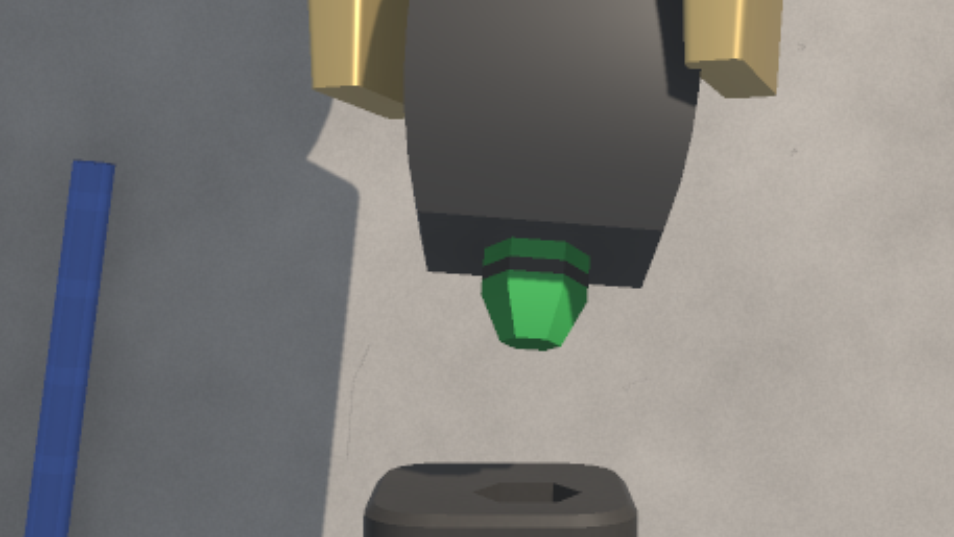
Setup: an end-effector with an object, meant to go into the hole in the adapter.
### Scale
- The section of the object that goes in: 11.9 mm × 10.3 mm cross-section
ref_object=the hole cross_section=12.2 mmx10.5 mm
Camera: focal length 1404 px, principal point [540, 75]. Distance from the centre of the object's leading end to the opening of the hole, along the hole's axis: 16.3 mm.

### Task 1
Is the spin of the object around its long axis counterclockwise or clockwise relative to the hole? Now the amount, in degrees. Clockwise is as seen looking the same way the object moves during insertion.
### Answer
0.4° clockwise

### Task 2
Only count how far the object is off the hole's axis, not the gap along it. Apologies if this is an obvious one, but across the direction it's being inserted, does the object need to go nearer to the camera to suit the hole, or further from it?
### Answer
further

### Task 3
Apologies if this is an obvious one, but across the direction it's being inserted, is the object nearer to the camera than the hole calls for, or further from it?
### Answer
nearer

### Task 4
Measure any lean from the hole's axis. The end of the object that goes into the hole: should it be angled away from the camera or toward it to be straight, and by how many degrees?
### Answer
Away from the camera, 18.2°

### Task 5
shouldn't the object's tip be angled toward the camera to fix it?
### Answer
no

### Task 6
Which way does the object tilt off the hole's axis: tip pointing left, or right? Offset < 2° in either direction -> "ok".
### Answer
Left

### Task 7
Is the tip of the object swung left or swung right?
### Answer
It's swung left.

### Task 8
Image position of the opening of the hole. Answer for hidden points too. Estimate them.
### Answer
[527, 492]

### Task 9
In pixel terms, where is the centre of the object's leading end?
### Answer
[530, 344]

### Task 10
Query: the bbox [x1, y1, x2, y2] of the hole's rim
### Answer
[475, 482, 579, 502]

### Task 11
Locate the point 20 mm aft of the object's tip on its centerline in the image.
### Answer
[543, 171]

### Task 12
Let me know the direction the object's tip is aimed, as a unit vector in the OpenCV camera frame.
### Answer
[-0.07, 0.92, -0.39]

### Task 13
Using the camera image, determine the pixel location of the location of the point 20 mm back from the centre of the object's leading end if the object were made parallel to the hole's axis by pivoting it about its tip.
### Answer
[531, 161]

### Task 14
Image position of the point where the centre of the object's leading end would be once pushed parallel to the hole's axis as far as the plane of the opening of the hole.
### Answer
[529, 495]
